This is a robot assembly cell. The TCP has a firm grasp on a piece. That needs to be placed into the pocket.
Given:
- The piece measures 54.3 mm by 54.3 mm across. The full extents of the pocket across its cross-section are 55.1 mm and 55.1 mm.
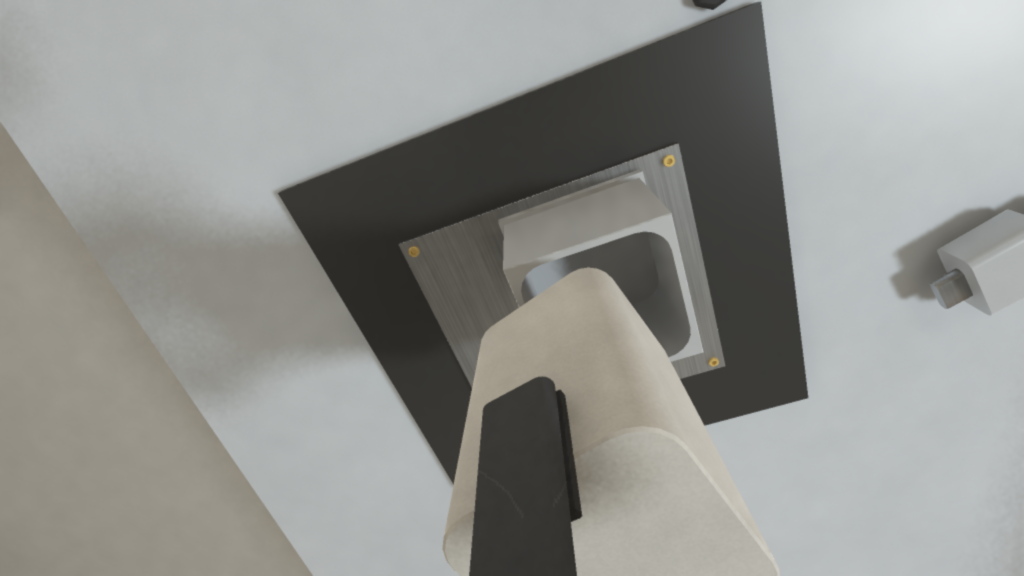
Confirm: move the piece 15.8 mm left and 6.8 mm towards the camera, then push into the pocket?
Not yet. That move goes the wrong way. Tilt the piece's rear end 6 degrees away from the camera, pivoting on its leading end. Turn it 17 degrees clockwise, as seen from its rear end. Shift the piece 15.8 mm right and 6.8 mm towards the camera. Then push it straight in.
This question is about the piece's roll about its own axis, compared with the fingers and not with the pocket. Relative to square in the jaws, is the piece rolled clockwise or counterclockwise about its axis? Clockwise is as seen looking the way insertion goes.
Counterclockwise
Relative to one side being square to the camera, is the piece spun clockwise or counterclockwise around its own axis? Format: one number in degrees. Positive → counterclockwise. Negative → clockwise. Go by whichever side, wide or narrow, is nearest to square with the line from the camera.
26
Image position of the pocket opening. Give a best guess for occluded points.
(607, 313)
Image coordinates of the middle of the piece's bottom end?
(574, 355)
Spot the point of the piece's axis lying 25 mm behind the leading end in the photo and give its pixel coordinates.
(581, 394)
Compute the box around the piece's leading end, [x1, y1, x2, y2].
[471, 257, 676, 438]
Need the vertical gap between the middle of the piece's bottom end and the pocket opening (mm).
11.0
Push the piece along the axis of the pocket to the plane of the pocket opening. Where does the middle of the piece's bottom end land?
(571, 338)
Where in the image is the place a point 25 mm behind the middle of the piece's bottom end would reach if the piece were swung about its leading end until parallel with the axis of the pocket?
(583, 401)
